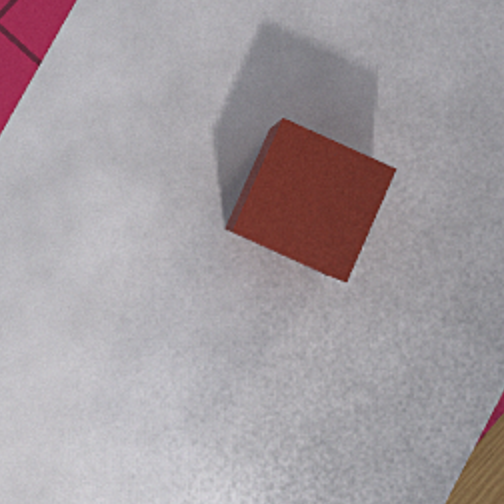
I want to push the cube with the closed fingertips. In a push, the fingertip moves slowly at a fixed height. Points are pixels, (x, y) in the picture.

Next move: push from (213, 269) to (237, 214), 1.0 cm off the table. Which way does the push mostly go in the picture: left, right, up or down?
up

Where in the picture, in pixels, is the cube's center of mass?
(305, 200)

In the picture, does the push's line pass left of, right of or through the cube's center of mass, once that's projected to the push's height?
Left of it

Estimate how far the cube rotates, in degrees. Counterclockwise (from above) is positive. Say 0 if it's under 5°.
-16
